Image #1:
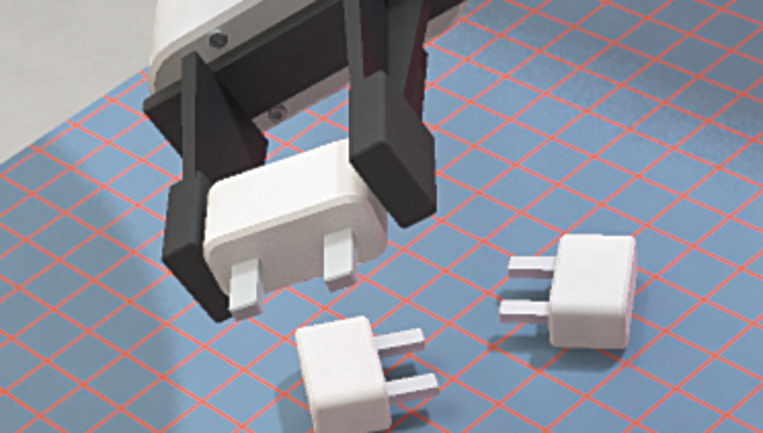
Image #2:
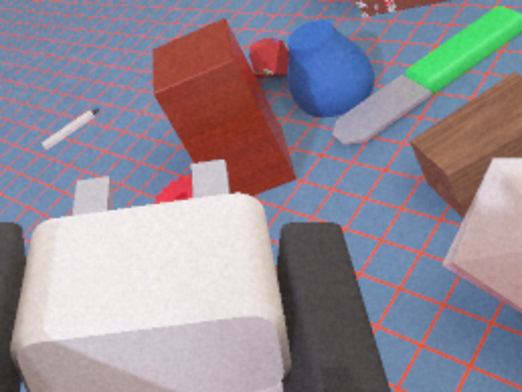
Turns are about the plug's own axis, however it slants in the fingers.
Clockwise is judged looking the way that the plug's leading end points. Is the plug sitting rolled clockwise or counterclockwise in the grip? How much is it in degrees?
11 degrees counterclockwise
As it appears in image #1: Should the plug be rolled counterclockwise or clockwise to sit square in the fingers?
Counterclockwise
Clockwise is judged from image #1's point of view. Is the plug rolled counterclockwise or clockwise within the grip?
Clockwise
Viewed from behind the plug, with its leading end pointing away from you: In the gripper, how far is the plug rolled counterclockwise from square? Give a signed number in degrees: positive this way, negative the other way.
11
